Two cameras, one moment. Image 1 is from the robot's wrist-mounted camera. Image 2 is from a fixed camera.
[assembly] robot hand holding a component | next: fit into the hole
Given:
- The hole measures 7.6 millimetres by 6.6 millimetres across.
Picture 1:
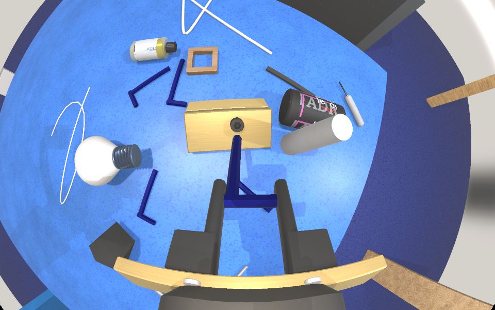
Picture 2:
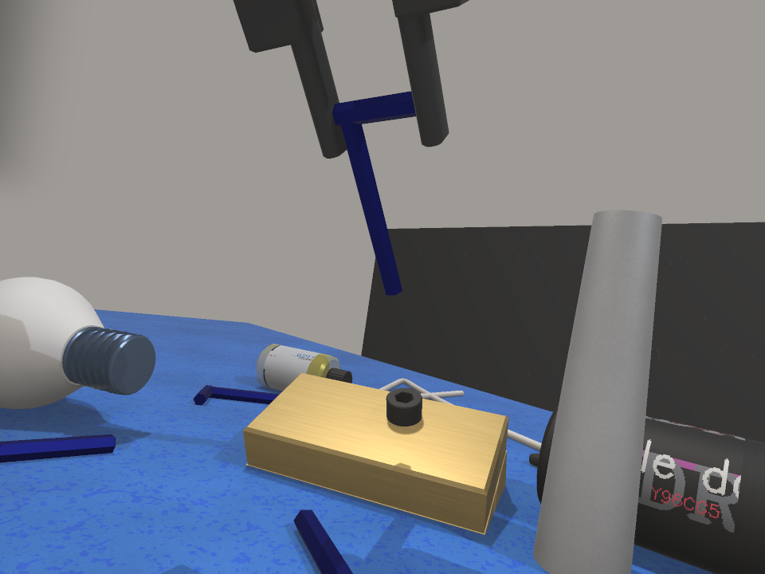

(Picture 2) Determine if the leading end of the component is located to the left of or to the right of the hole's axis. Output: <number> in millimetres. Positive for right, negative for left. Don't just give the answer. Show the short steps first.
Tip at [393, 291], hole at [404, 397]
Gap along the axis ≈ 43.3 mm
Pushed straight in, it lands at [394, 395]
Its miss has a component of 9.9 px left
Scale that way ≈ 2.6 px/mm
Offset = 9.9 / 2.6 = 3.8 mm
Answer: -3.8

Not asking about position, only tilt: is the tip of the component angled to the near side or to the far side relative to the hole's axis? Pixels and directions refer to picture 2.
far side

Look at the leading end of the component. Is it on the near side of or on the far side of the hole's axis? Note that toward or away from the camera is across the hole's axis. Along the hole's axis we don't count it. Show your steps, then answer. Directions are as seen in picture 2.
Picture 2: tip at [393, 291], hole at [404, 397]
Picture 1: tip at [237, 138], hole at [237, 125]
Let g be the gap along the axis, d the offset away from picture 2's camera, and s the offset to the right in picture 2
s ≈ -3.8 mm
In picture 2 it looks 36.6 mm out along the axis: 0.83 g + 0.56 d + 0.01 s = 36.6
In picture 1 it looks 8.8 mm out along the axis: 0.23 g - 0.97 d + 0.01 s = 8.8
Solving: g = 43.4 mm, d = 1.2 mm
Answer: far side

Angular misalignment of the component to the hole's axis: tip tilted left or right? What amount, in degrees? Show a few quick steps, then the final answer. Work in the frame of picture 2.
Tip at [393, 291]
50 mm back along its center line: [359, 156]
If it were straight, that would be at [392, 146]
The difference has a component of 32.9 px left
At about 3.19 px/mm, that's 32.9 / 3.19 = 10.3 mm
Its back end leans asin(10.3 / 50) = 12° that way, so its tip points right
Answer: 12 degrees right

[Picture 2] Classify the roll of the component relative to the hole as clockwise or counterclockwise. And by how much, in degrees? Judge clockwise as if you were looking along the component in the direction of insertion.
0 degrees

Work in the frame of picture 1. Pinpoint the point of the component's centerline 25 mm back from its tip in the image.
[235, 156]

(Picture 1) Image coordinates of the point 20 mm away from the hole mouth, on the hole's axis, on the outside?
[239, 130]

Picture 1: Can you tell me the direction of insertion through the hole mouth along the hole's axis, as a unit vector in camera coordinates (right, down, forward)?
[-0.14, -0.35, 0.93]

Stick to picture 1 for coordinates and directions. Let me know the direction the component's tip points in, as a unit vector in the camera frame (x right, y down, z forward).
[0.00, -0.55, 0.84]

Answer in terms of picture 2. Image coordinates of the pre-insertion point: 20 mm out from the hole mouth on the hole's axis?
[404, 351]

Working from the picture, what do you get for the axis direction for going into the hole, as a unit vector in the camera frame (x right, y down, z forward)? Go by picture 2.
[0.01, 0.93, 0.38]

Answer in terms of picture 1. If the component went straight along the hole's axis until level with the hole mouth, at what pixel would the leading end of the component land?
[233, 125]

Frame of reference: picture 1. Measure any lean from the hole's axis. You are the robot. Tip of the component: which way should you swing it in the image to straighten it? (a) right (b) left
b

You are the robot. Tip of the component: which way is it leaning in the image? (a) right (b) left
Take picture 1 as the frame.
a
